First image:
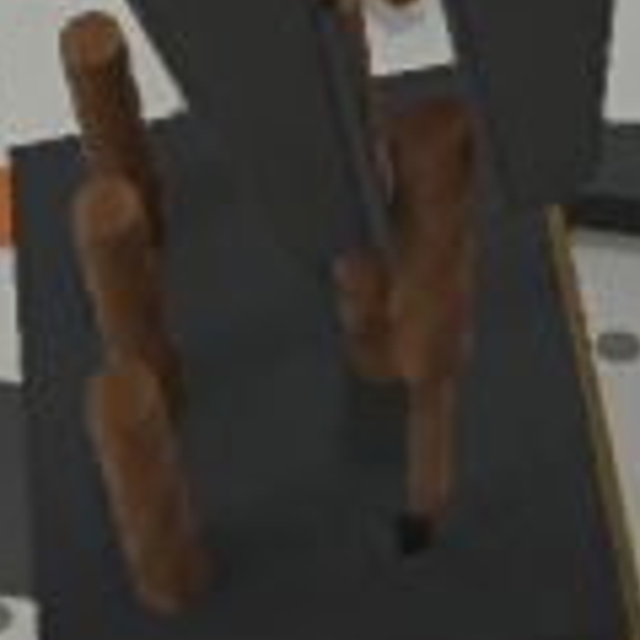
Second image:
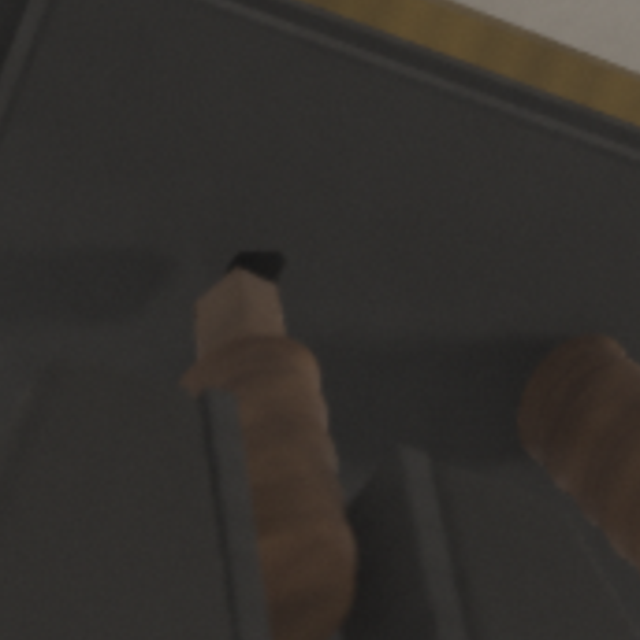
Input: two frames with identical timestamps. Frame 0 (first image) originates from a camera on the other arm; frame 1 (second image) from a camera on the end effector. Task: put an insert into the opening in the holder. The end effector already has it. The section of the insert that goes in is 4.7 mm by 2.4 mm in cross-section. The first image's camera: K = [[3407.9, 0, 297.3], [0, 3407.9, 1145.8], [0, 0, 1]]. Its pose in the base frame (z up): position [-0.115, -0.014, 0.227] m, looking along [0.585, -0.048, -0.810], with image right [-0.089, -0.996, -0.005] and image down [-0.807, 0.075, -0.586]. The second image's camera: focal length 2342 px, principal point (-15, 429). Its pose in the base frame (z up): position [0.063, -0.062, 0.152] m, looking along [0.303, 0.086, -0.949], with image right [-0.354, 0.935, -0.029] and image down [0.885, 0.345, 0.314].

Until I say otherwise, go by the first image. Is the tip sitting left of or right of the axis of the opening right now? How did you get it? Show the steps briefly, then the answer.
Tip at (429, 496), opening at (413, 532)
Gap along the axis ≈ 3.7 mm
Pushed straight in, it lands at (435, 528)
Its miss has a component of 22.4 px right
Scale that way ≈ 12.19 px/mm
Offset = 22.4 / 12.19 = 1.8 mm
So: right
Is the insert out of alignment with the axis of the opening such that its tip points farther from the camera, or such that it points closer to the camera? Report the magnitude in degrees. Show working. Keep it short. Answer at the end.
If it were straight, the insert would be seen about 46° from end-on
It's seen about 52° from end-on
Its back end leans 52 - 46 = 6° farther from the camera, so its tip points closer to the camera
So: closer, 6°
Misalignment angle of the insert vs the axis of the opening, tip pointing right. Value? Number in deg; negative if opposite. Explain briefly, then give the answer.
Tip at (429, 496)
30 mm back along its center line: (432, 173)
If it were straight, that would be at (378, 204)
The difference has a component of 59.0 px right
At about 13.47 px/mm, that's 59.0 / 13.47 = 4.4 mm
Its back end leans asin(4.4 / 30) = 8° that way, so its tip points left
So: -8
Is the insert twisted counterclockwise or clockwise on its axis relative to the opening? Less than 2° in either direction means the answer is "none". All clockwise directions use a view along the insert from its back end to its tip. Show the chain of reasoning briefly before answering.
Across its tip, its midline runs from (415, 493) to (444, 499)
Matched to the opening, that would run from (414, 497) to (444, 495)
So it's rolled about 25° clockwise
So: clockwise
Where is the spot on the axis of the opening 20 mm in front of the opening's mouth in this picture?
(379, 348)
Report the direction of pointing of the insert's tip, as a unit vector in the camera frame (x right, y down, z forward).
[0.02, 0.66, 0.75]
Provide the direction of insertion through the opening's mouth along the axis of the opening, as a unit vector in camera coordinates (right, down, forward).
[0.16, 0.57, 0.81]
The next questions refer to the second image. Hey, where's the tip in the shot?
(229, 300)
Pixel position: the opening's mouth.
(245, 289)
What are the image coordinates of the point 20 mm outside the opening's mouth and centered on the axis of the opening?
(341, 422)
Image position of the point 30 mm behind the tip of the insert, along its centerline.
(260, 558)
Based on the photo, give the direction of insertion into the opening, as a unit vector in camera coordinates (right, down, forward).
[-0.12, -0.36, 0.92]
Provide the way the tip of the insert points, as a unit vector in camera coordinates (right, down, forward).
[0.05, -0.40, 0.91]
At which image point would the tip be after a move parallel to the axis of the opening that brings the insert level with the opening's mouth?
(215, 279)
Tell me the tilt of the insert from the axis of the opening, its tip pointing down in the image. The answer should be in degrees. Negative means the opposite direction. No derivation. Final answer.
-2
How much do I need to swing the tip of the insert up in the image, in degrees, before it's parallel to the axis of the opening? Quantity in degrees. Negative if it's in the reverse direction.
-2
